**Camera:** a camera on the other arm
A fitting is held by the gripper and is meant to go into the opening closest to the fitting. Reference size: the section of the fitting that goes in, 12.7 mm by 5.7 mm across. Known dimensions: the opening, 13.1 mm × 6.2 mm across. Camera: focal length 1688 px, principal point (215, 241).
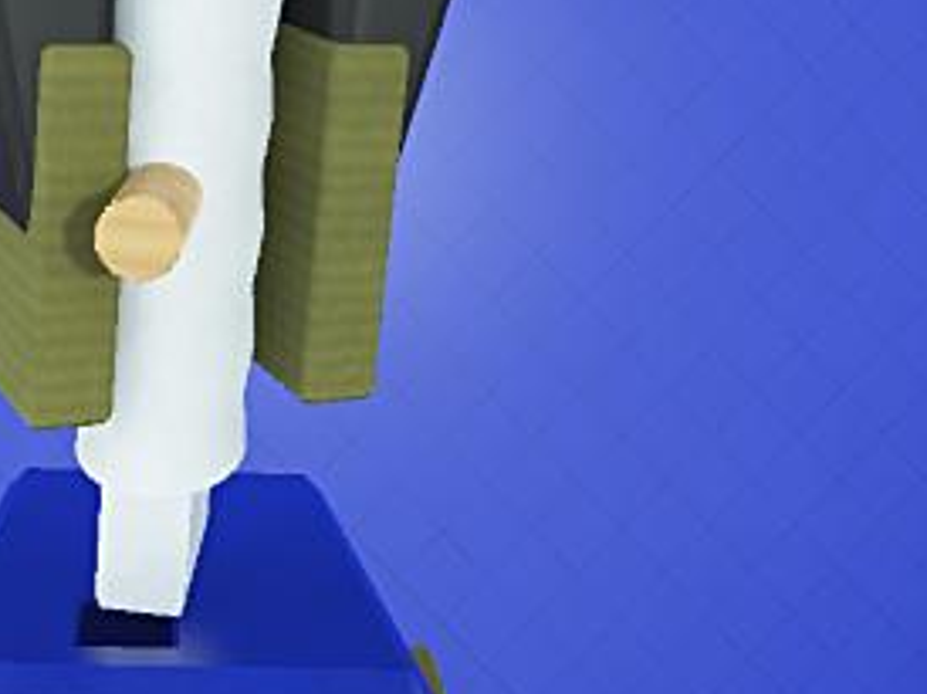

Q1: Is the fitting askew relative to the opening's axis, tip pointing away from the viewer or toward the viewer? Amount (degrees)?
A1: 15° away
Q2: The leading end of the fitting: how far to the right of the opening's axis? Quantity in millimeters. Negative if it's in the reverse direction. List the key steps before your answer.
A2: Tip at (153, 571), opening at (125, 619)
Gap along the axis ≈ 2.2 mm
Pushed straight in, it lands at (152, 603)
Its miss has a component of 26.3 px to the right
Scale that way ≈ 14.87 px/mm
Offset = 26.3 / 14.87 = 1.8 mm
Answer: 1.8
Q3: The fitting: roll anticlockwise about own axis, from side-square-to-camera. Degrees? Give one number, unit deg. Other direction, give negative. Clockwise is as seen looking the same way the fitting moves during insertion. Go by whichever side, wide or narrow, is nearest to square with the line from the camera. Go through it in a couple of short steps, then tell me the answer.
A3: Across its tip, its midline runs from (116, 567) to (190, 576)
Square to the camera, that would run from (115, 569) to (190, 574)
So it's rolled about 7° clockwise
Answer: -7
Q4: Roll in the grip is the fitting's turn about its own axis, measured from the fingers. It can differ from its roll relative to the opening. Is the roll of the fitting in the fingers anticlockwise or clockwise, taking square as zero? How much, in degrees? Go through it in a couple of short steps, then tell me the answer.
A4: Across its tip, its midline runs from (116, 567) to (190, 576)
Square in the fingers, that would run from (117, 576) to (187, 567)
So it's rolled about 30° clockwise
Answer: 30° clockwise
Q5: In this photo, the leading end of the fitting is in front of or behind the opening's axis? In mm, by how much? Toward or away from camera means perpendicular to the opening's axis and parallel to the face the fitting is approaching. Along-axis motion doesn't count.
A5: 4.3 mm behind
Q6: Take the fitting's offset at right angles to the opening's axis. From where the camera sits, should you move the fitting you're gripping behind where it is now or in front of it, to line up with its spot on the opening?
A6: In front
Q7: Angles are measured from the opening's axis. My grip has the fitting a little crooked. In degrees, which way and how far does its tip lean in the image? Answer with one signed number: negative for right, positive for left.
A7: 2°
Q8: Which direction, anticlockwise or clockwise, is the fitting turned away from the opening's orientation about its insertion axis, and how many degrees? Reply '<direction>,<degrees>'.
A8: clockwise,8
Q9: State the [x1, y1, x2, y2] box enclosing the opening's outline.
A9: [73, 594, 173, 646]
